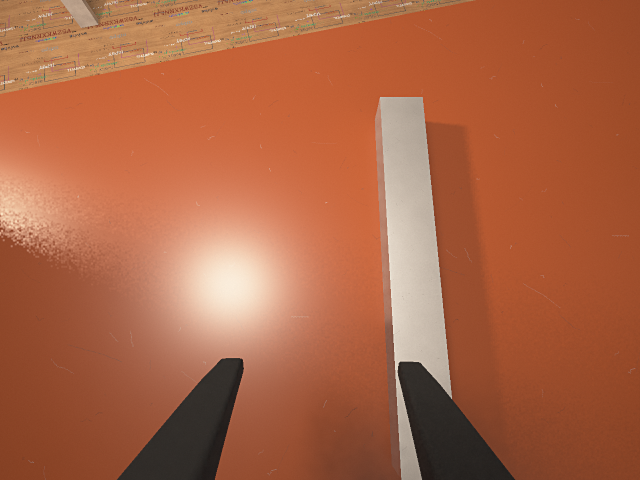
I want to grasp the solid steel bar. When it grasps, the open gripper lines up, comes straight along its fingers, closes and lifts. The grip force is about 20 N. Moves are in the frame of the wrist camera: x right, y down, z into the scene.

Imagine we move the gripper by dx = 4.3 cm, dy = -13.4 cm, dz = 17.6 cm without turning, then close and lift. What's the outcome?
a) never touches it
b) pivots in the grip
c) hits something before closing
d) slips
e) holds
c

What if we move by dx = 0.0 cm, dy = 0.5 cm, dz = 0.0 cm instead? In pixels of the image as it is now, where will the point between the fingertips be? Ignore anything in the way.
(320, 379)

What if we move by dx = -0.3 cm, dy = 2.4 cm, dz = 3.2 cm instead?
(314, 394)
